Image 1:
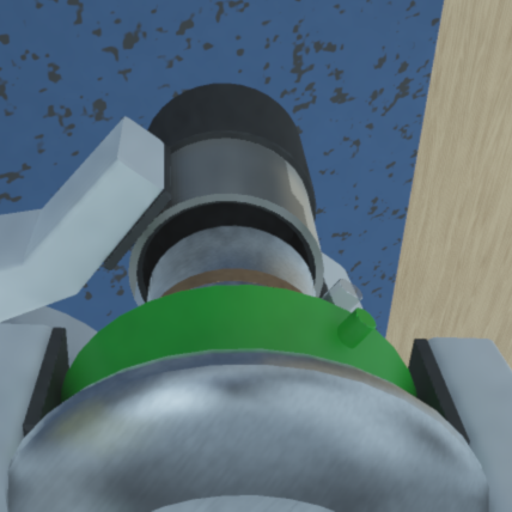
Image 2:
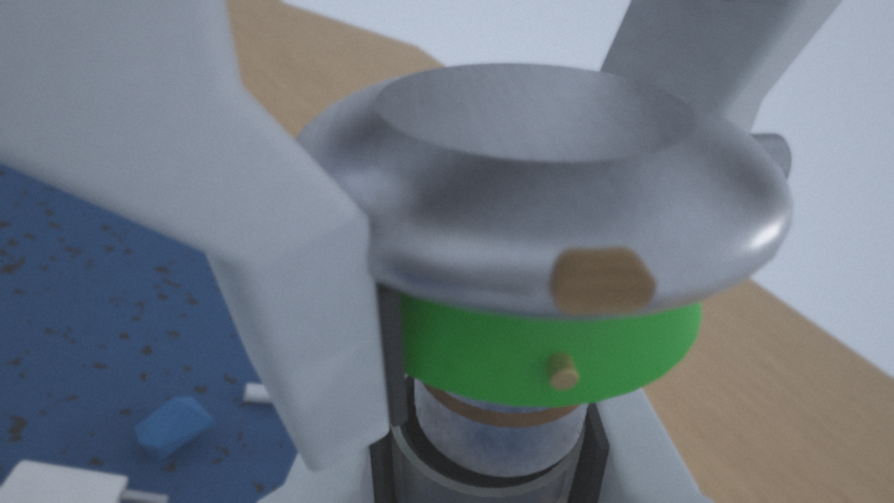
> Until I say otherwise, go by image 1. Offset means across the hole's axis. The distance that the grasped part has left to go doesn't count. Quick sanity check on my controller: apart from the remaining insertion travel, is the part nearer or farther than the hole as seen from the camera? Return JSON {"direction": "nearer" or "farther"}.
{"direction": "farther"}
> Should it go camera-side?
Yes.
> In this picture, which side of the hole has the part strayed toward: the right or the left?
It has strayed toward the right.
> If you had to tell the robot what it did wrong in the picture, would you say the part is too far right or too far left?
I'd say it's too far right.
